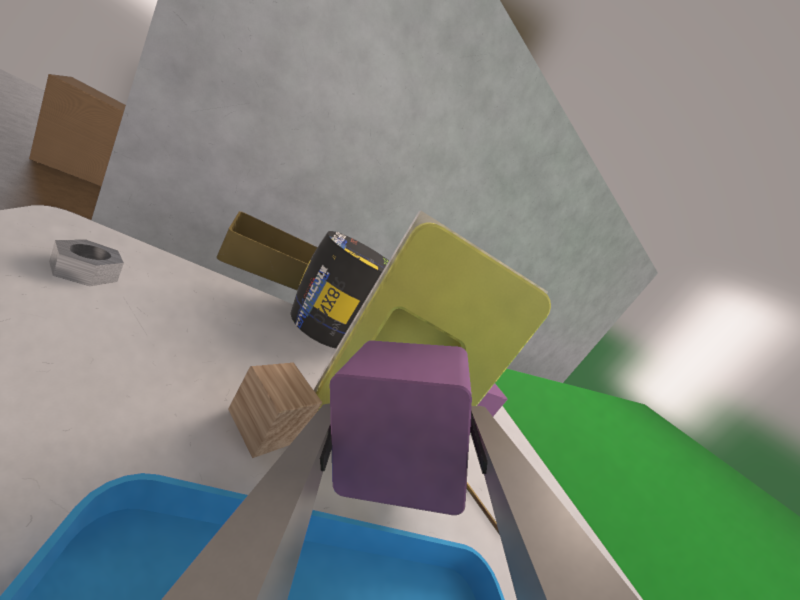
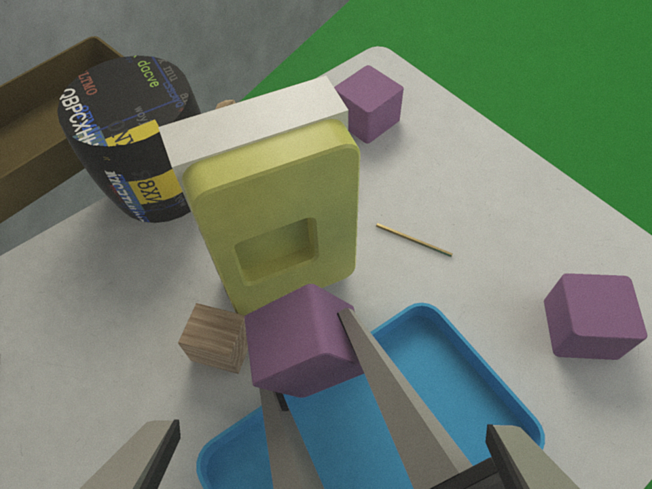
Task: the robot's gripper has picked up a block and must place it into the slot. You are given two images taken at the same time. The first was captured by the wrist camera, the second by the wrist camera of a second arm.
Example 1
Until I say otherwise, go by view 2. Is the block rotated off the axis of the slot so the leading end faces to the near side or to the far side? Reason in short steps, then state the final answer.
If it were straight, the block would be seen about 65° from end-on
It's seen about 64° from end-on
Its rear end leans 65 - 64 = 1° to the near side, so its leading end points to the far side
=> Far side

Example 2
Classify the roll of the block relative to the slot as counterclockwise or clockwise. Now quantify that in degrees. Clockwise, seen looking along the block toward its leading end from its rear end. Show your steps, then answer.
Across its leading end, its midline runs from (268, 326) to (334, 295)
Matched to the slot, that would run from (260, 319) to (340, 303)
So it's rolled about 31° counterclockwise
=> Counterclockwise, 31°

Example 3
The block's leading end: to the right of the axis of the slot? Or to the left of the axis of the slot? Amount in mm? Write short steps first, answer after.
Leading end at (300, 311), slot at (278, 253)
Gap along the axis ≈ 43.4 mm
Pushed straight in, it lands at (273, 250)
Its miss has a component of 3.1 px left
Scale that way ≈ 1.68 px/mm
Offset = 3.1 / 1.68 = 1.8 mm
=> Left, 1.8 mm

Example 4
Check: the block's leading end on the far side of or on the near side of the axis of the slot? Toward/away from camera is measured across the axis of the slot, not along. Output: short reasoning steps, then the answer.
View 2: leading end at (300, 311), slot at (278, 253)
View 1: leading end at (413, 392), slot at (409, 359)
Let g be the gap along the axis, d the offset away from view 2's camera, and s the offset to the right in view 2
s ≈ -1.9 mm
In view 2 it looks 34.1 mm out along the axis: 0.85 g + 0.52 d = 34.1
In view 1 it looks 14.7 mm out along the axis: 0.46 g + 0.79 d + 0.41 s = 14.7
Solving: g = 43.7 mm, d = -5.8 mm
=> Near side

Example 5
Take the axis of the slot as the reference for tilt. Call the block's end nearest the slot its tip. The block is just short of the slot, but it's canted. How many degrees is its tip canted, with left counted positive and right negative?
-11°
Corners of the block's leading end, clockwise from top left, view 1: (364, 340), (466, 348), (461, 443), (365, 431)
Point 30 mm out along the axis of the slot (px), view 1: (410, 387)
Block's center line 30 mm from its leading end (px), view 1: (401, 431)
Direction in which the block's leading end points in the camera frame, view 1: [0.18, -0.17, 0.97]
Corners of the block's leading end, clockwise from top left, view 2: (242, 316), (310, 282), (354, 306), (291, 335)
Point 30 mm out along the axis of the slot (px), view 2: (296, 294)
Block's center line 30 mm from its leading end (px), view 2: (310, 362)
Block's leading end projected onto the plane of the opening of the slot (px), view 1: (411, 350)

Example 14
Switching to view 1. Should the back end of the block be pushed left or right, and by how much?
Right, 9°

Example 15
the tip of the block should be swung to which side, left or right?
left
